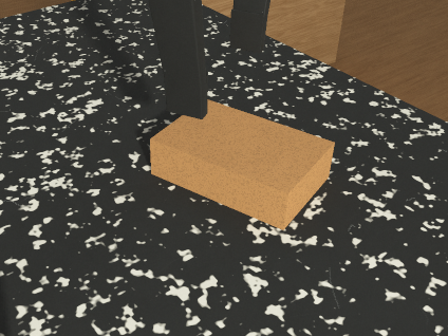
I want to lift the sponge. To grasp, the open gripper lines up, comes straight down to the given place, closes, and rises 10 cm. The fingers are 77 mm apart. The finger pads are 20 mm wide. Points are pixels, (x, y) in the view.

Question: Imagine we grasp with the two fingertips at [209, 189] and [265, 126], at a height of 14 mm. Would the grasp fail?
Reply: No.
